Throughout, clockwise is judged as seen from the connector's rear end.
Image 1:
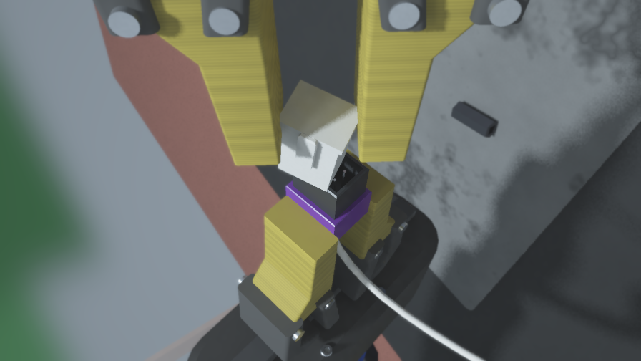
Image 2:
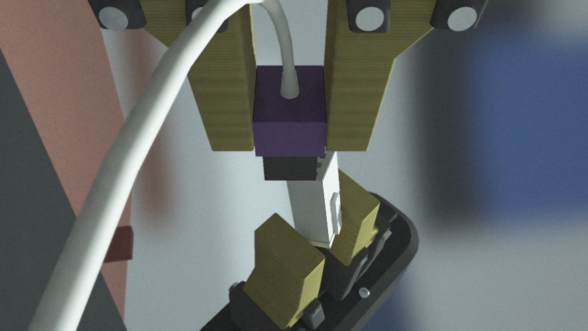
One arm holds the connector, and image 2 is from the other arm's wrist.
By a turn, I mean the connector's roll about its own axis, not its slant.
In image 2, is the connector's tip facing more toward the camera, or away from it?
Toward
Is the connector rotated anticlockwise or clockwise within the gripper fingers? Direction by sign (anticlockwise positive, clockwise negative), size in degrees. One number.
-27
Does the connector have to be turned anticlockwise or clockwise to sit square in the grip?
Anticlockwise
